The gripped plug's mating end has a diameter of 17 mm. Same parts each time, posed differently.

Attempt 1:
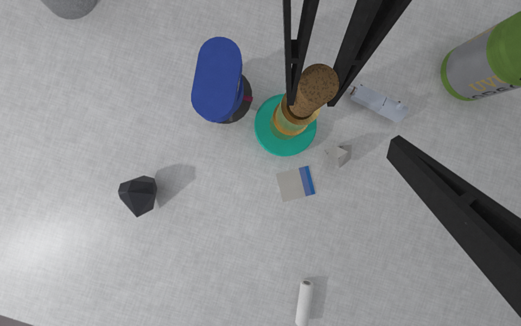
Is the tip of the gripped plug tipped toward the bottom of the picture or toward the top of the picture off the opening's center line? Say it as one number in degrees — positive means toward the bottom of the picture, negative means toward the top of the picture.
0.0
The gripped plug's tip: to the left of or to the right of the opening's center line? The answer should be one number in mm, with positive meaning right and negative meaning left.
0.0
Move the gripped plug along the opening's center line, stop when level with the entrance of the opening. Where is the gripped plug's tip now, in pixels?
(300, 105)

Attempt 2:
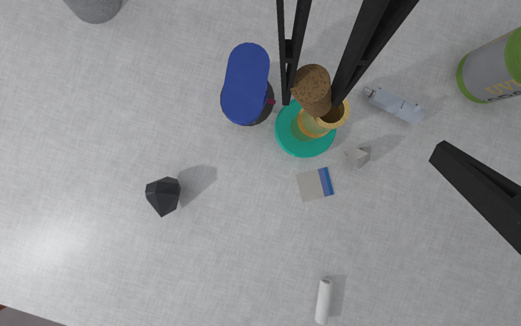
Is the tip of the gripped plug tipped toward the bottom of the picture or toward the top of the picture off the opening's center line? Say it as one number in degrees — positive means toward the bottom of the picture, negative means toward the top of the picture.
1.4
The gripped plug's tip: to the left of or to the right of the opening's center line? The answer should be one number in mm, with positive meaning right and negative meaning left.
-11.3
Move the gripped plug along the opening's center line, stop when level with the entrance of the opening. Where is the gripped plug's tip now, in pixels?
(313, 108)

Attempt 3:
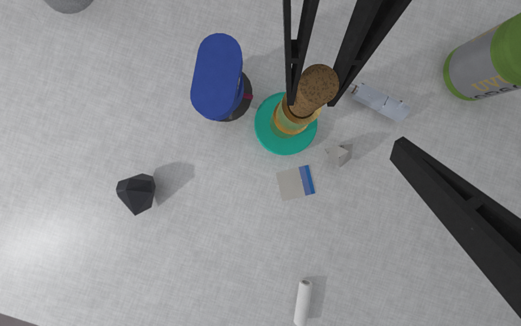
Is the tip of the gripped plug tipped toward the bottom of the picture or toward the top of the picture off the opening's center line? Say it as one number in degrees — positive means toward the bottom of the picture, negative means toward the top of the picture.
0.0
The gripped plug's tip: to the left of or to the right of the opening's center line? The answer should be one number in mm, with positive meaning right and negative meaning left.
-0.2
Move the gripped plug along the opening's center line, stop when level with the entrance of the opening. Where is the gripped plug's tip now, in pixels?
(301, 104)
